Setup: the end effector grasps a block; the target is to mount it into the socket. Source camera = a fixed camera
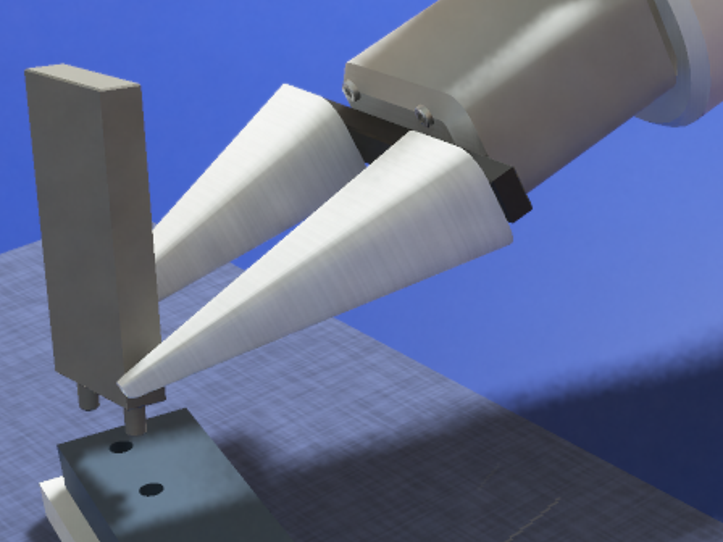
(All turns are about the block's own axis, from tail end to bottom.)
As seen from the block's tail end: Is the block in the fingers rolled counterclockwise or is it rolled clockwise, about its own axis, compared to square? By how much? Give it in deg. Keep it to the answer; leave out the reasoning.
counterclockwise, 10°
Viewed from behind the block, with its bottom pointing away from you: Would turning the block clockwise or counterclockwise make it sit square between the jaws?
clockwise
